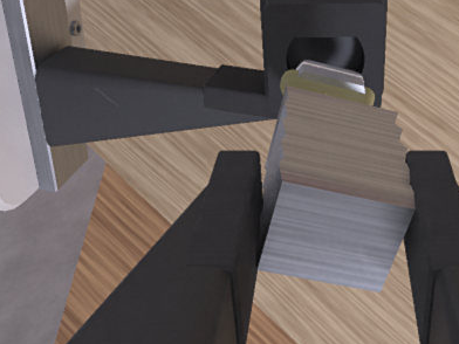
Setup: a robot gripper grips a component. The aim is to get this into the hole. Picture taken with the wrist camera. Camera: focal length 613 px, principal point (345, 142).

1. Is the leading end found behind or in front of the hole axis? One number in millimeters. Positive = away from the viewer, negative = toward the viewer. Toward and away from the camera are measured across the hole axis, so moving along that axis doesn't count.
2.7
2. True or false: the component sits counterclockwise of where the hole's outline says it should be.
False.
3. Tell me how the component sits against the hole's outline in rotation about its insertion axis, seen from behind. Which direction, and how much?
Clockwise, 15 degrees
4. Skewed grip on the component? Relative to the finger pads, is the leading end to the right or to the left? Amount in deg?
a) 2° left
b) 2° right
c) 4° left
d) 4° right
a
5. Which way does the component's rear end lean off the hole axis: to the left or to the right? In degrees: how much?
1° left
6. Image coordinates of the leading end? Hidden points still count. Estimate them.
(327, 80)
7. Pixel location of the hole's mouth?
(325, 60)
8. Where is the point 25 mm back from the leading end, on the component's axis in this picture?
(329, 133)
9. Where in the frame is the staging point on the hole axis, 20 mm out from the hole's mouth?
(328, 97)
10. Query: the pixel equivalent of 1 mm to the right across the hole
4.2
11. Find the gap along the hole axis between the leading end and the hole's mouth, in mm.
5.3
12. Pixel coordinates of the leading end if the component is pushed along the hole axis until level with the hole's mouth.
(326, 71)
